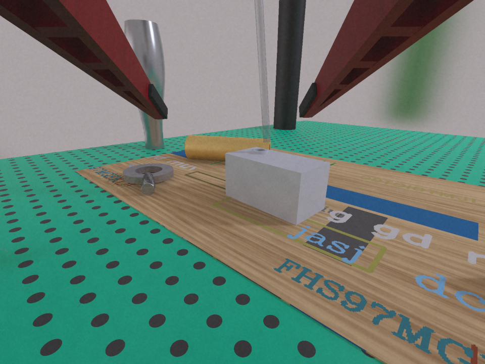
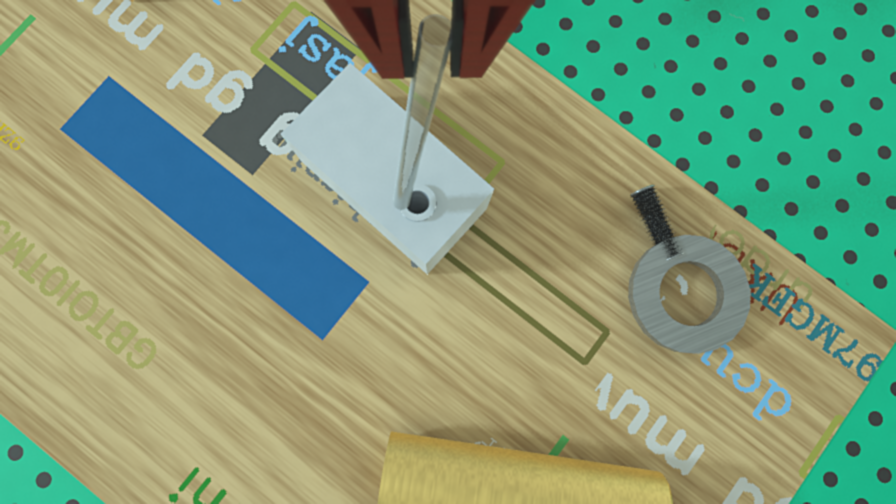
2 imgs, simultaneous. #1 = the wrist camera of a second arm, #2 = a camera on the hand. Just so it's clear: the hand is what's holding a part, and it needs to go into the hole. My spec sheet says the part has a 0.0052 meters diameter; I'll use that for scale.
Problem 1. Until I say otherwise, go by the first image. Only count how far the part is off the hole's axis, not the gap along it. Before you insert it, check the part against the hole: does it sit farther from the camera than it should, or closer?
Farther
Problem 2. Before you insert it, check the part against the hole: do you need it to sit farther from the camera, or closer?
Closer
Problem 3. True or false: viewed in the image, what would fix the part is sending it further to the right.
False
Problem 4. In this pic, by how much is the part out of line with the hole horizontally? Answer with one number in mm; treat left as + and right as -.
-5 mm
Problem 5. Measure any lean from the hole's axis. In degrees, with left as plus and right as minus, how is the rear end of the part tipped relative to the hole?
+6°
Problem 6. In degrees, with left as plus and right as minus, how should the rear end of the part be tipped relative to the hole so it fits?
-6°
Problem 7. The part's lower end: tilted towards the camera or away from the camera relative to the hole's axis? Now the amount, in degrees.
away, 1 deg
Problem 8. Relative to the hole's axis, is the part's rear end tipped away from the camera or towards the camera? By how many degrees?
towards, 1 deg
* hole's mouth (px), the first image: [259, 149]
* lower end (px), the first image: [266, 141]
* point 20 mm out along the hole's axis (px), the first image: [260, 121]
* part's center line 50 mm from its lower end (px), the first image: [262, 65]
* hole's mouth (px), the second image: [417, 202]
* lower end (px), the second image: [401, 201]
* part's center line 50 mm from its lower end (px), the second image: [411, 151]
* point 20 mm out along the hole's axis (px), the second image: [415, 187]
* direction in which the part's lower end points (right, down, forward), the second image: [-0.13, 0.16, 0.98]
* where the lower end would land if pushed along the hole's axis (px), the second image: [402, 205]
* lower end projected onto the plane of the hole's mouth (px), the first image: [266, 149]
